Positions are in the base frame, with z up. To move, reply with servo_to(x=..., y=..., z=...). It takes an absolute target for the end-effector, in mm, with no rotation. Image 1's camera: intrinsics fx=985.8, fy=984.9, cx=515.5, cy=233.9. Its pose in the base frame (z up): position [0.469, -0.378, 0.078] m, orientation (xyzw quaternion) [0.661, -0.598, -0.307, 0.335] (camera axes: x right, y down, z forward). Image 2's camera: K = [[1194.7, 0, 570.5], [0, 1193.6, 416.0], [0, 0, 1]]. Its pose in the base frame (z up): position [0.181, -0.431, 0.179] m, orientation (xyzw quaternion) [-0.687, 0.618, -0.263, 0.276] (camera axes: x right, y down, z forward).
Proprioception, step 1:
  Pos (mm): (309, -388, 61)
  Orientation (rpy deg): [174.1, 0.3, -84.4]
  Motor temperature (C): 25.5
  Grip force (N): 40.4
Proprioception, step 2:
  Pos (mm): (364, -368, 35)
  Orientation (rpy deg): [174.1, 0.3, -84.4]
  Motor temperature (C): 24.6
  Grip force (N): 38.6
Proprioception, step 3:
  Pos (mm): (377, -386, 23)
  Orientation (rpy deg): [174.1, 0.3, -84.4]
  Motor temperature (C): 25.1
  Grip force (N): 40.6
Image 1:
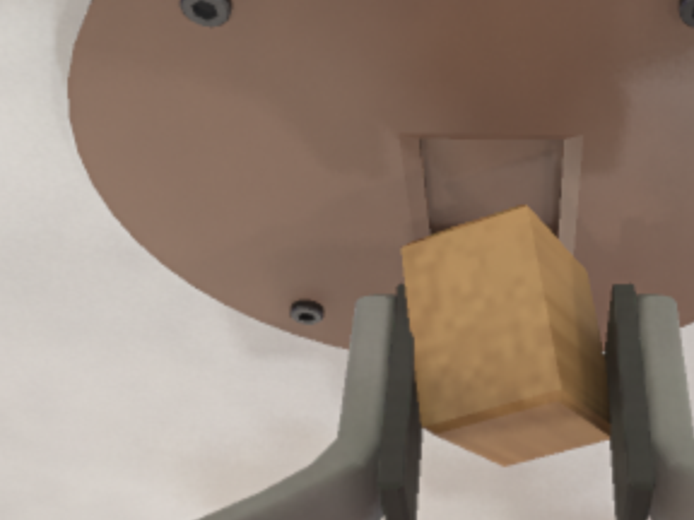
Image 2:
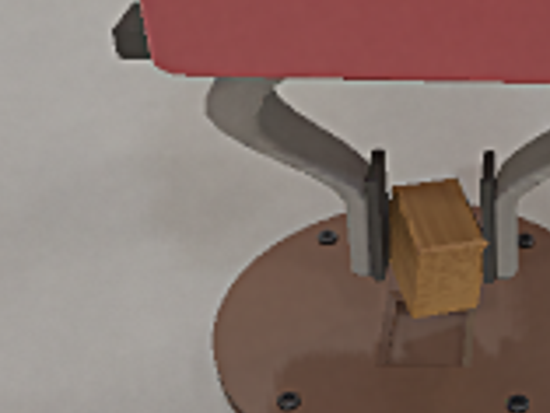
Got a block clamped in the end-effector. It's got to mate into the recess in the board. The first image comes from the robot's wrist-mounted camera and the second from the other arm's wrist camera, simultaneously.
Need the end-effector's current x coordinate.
377 mm

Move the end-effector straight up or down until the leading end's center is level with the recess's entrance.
servo_to(x=377, y=-386, z=13)

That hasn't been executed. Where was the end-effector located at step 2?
(364, -368, 35)
